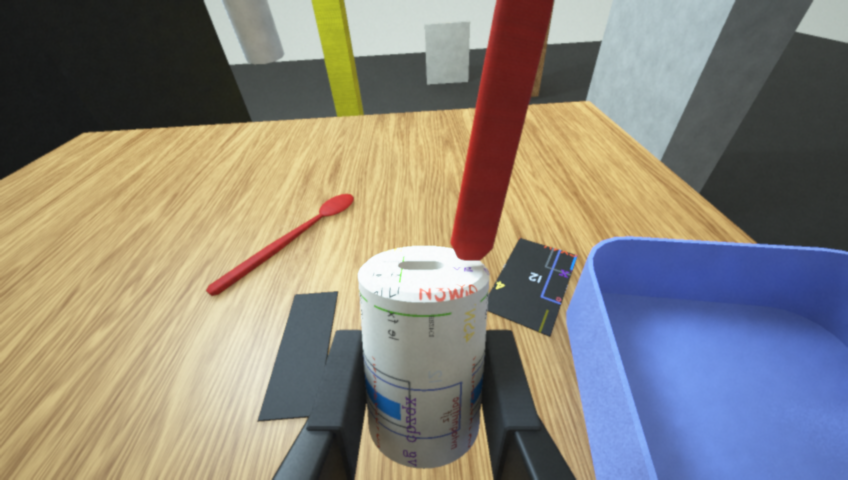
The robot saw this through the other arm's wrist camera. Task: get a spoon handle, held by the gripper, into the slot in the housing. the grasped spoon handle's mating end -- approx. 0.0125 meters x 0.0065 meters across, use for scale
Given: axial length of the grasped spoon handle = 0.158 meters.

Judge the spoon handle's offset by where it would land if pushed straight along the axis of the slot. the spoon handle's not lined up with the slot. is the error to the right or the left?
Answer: to the right
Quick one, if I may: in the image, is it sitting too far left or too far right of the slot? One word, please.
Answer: right
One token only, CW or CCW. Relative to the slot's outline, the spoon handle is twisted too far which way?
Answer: CCW
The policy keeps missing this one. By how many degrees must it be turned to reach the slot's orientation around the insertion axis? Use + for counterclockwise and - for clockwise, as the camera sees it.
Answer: -14°
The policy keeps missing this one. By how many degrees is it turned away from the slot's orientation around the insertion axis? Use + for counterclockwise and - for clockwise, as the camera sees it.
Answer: 14°
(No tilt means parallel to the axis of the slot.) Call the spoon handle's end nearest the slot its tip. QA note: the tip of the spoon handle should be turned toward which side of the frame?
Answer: Right
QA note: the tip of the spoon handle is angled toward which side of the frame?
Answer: Left
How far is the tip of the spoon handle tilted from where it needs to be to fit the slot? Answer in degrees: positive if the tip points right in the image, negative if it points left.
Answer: -8°
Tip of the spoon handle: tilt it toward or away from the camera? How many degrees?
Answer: Toward, 5°
